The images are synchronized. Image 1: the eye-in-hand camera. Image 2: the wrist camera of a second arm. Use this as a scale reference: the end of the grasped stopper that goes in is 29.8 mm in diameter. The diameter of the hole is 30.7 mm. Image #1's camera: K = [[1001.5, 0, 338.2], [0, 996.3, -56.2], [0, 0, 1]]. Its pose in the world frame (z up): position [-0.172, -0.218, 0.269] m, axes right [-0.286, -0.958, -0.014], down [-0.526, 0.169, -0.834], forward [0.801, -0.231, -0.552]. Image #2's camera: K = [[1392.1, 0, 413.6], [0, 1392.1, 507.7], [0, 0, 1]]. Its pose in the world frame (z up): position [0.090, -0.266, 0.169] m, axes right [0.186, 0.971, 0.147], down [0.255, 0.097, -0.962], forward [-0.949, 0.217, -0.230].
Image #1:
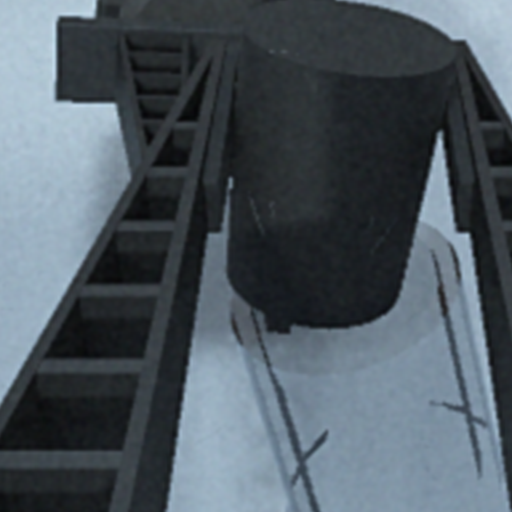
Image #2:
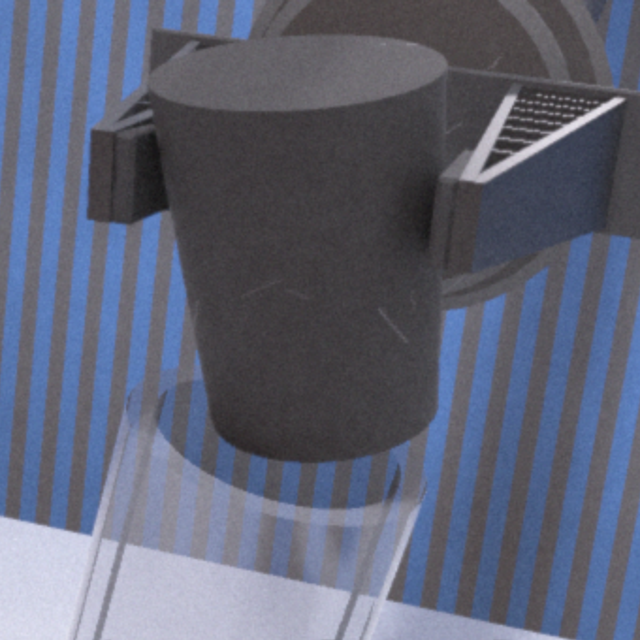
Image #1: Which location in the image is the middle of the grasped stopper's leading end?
(314, 273)
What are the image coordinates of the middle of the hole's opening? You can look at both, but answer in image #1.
(344, 285)
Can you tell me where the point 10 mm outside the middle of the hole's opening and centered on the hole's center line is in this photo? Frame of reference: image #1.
(330, 233)
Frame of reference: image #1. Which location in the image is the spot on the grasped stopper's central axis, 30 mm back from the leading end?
(340, 96)
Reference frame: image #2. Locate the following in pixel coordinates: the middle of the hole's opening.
(280, 439)
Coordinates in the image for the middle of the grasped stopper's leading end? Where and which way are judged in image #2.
(325, 406)
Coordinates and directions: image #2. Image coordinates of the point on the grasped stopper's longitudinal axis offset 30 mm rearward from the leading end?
(305, 162)
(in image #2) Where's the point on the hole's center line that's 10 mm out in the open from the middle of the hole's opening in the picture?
(303, 366)
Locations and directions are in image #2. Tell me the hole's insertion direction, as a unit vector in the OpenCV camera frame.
[-0.31, 0.84, 0.45]
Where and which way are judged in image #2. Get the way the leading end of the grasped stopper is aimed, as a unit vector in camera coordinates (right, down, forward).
[0.04, 0.85, 0.52]
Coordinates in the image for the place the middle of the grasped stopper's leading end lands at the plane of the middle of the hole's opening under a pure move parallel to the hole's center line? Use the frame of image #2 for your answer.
(313, 442)
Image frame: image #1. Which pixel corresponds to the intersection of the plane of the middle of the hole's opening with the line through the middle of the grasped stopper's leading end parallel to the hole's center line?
(321, 299)
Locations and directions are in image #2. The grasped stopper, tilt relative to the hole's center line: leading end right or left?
right
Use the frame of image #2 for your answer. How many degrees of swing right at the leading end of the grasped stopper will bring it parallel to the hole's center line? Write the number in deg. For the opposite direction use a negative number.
-20
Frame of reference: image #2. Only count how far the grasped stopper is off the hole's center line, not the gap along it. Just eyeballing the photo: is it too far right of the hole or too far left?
It's too far right.
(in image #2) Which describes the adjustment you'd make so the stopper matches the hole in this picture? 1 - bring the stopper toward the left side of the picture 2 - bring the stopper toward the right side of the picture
1
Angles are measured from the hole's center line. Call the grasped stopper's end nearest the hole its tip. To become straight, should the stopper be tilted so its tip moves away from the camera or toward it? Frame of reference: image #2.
It should be tilted so its tip moves toward the camera.
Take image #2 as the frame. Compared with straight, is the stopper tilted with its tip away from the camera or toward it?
It's tilted with its tip away from the camera.
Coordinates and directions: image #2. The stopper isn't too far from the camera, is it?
Yes, it is.
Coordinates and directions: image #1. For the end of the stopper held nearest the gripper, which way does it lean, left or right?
right
